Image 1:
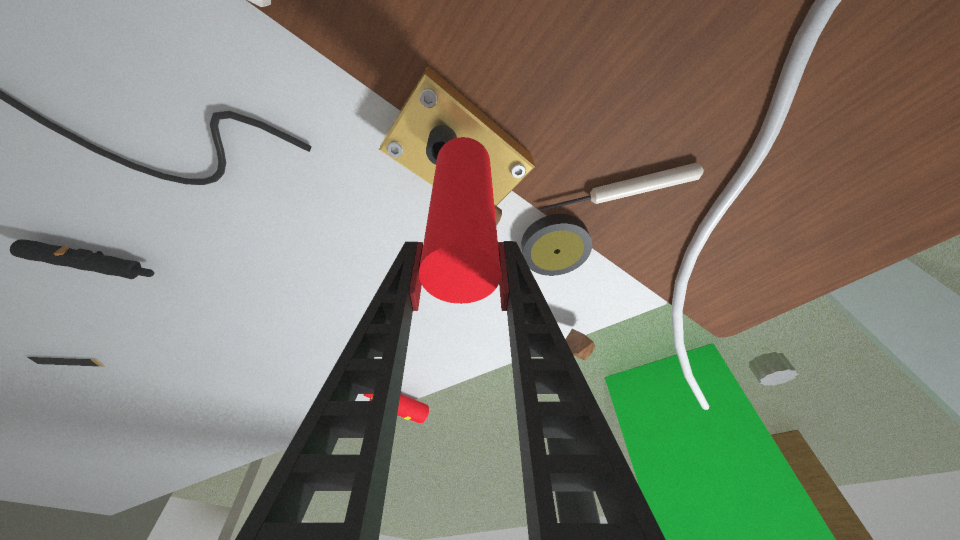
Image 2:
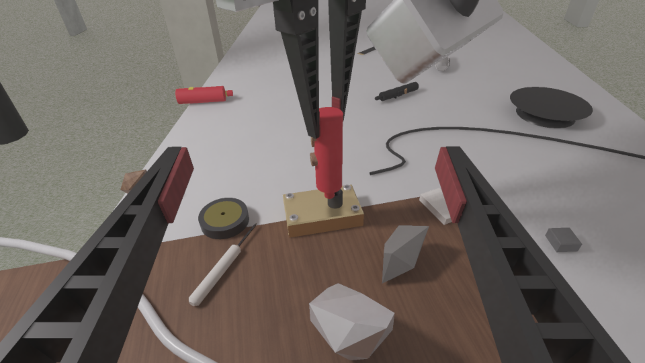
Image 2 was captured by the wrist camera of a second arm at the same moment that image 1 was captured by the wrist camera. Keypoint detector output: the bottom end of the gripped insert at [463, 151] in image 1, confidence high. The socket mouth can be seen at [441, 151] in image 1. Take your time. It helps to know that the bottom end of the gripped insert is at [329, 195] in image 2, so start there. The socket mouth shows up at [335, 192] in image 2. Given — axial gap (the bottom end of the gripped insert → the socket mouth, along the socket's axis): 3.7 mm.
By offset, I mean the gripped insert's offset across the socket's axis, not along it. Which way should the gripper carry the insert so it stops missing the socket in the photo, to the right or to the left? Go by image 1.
It should carry it to the left.
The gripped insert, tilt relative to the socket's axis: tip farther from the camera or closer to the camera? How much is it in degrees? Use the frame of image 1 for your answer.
0°
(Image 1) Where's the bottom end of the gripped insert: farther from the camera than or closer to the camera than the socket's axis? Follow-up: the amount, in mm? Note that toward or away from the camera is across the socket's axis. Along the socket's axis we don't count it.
3.0 mm closer
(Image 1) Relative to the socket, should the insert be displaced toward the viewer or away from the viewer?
Away from the viewer
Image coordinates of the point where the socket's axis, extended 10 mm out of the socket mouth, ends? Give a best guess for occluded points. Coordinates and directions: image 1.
[439, 163]
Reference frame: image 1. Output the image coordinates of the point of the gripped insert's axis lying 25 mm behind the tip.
[462, 184]
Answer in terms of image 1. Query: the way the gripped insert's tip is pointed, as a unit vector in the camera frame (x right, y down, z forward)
[0.00, -0.70, 0.72]
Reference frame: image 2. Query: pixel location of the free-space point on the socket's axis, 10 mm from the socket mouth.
[334, 182]
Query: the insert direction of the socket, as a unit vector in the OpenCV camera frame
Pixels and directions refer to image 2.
[0.03, 0.78, 0.63]
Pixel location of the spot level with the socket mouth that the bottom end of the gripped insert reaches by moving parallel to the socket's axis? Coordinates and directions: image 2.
[329, 199]
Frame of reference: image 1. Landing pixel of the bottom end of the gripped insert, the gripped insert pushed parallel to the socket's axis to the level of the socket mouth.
[464, 147]
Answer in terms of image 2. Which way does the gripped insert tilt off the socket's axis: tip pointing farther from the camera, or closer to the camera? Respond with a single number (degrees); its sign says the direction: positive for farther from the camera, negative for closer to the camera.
0
